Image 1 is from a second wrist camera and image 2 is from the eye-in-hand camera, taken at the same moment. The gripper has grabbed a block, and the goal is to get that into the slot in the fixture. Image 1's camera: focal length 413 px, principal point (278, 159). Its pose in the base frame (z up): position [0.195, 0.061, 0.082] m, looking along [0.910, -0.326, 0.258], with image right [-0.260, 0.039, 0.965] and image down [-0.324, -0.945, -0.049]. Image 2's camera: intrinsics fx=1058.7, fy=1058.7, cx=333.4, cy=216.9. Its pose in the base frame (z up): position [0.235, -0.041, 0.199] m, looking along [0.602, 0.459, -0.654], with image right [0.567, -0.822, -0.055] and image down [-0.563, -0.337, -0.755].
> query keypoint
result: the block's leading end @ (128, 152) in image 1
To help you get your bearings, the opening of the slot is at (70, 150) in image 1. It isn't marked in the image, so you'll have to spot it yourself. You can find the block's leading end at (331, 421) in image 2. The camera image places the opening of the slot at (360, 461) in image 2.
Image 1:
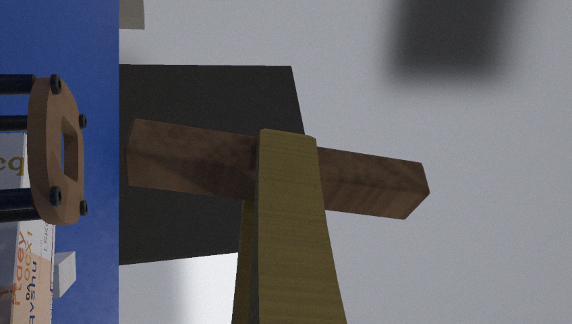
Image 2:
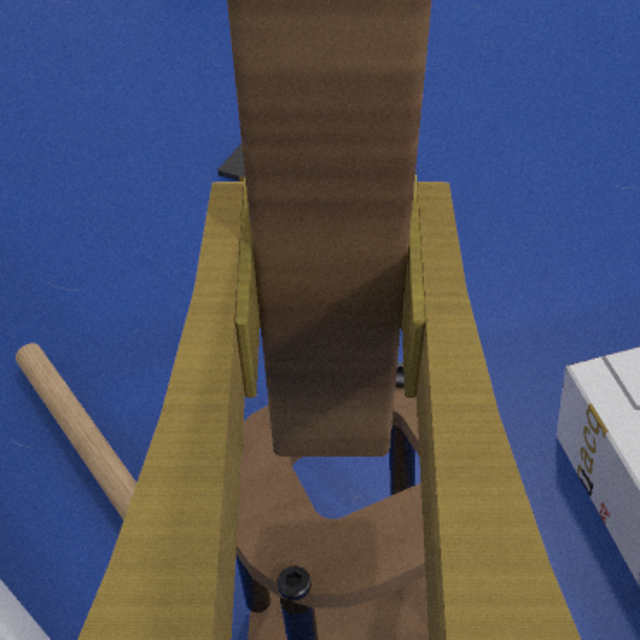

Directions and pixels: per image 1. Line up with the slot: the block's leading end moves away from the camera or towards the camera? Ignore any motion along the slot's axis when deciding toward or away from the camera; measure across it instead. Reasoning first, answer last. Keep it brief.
Image 1: tip at (128, 152), slot at (70, 150)
Image 2: tip at (331, 421), slot at (360, 461)
Let g be the gap along the axis, d the offset away from image 1's camera, and s the offset downward in image 1
s ≈ 1.0 mm
In image 1 it looks 14.9 mm out along the axis: 0.98 g + 0.2 d = 14.9
In image 2 it looks -4.0 mm across the axis (right is positive): 0.81 d + 0.59 s = -4.0
Solving: g = 16.4 mm, d = -5.7 mm
Final answer: away
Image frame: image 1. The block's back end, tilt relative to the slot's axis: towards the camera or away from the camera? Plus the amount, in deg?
5 deg towards
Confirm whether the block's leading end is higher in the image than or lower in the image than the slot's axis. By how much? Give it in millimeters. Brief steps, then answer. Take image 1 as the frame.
Tip at (128, 152), slot at (70, 150)
Gap along the axis ≈ 16.5 mm
Pushed straight in, it lands at (65, 154)
Its miss has a component of 3.7 px down in the image
Scale that way ≈ 3.54 px/mm
Offset = 3.7 / 3.54 = 1.0 mm
Final answer: 1.0 mm lower
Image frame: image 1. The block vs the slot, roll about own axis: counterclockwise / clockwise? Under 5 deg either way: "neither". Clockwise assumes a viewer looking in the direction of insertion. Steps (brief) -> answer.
Across its tip, its midline runs from (124, 166) to (132, 137)
Matched to the slot, that would run from (125, 170) to (132, 134)
So it's rolled about 25° clockwise
Final answer: clockwise
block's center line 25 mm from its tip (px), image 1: (216, 164)
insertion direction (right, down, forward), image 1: [-0.96, 0.05, -0.26]
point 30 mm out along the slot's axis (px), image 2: (352, 338)
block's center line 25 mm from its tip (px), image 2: (331, 334)
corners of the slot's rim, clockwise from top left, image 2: (283, 449), (394, 404), (440, 474), (323, 525)
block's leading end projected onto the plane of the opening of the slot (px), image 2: (337, 484)
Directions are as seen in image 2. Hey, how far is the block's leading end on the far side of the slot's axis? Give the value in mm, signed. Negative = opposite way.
-4.1
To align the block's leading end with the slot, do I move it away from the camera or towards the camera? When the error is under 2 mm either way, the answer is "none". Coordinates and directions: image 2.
away
